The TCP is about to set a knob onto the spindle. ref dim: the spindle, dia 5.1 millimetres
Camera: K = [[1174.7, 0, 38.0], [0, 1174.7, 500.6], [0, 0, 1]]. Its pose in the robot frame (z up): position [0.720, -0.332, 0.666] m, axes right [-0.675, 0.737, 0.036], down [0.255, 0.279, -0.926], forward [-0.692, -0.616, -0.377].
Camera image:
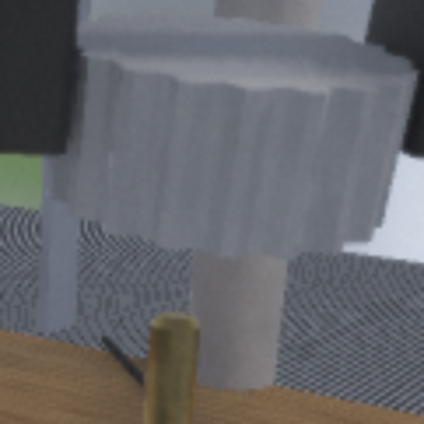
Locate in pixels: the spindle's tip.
[176, 315]

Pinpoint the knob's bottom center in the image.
[212, 198]

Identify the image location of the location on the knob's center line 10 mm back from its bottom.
[228, 91]

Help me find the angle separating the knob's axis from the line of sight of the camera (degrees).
73 degrees

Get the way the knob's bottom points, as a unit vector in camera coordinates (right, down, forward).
[-0.07, 0.84, 0.53]

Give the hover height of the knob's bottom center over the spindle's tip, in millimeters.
11.5 mm

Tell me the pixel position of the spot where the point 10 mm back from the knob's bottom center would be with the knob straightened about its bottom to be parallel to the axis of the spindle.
[222, 88]

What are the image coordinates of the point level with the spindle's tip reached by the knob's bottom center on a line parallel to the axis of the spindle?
[201, 315]

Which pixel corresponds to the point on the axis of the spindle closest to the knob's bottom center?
[185, 197]

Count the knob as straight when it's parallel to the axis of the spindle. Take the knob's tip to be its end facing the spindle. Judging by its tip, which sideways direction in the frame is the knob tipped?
Left

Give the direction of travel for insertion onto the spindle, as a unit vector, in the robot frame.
[0.00, 0.00, -1.00]

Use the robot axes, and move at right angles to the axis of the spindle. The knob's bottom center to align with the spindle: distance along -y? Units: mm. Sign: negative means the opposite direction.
+1.8

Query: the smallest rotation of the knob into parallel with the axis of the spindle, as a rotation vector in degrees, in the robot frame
[8, -6, 0]

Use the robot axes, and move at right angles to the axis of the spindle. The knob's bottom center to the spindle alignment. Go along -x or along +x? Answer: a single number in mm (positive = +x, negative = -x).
+1.9

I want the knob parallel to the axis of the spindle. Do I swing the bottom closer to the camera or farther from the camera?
Closer

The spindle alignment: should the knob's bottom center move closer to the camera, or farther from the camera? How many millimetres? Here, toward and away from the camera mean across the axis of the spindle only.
Closer, 0.6 mm
